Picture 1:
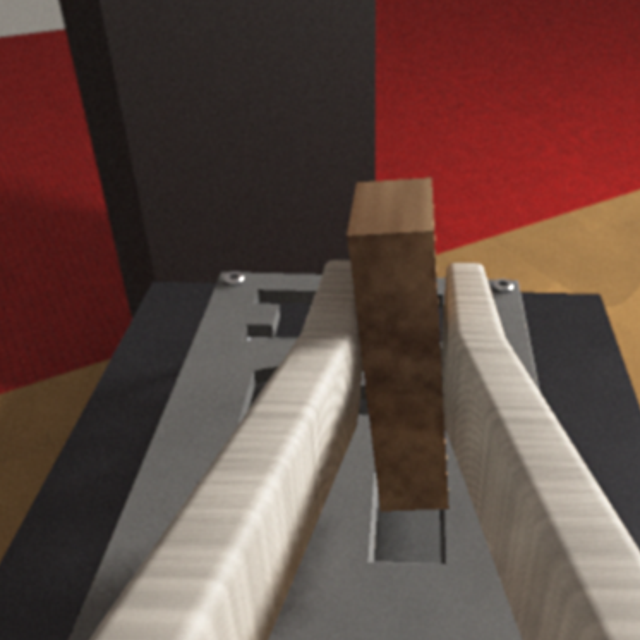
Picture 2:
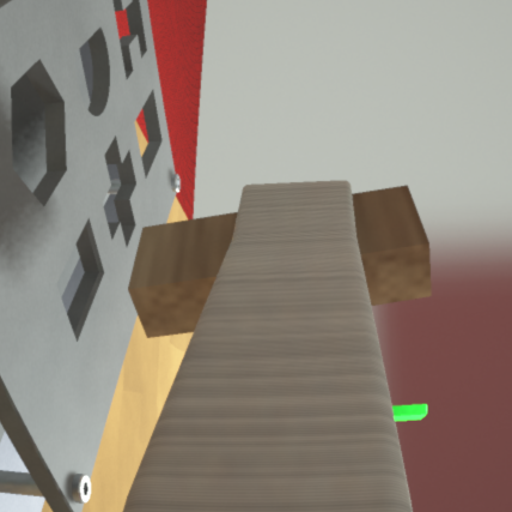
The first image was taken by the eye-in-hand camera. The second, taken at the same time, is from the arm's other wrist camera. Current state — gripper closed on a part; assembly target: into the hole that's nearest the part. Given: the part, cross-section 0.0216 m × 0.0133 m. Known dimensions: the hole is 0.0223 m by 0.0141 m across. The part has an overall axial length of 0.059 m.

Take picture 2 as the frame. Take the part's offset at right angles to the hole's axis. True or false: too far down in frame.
True
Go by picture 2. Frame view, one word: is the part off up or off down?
down
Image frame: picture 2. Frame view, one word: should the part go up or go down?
up
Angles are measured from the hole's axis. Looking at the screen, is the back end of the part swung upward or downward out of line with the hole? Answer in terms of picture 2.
upward
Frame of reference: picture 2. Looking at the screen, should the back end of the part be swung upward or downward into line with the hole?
downward
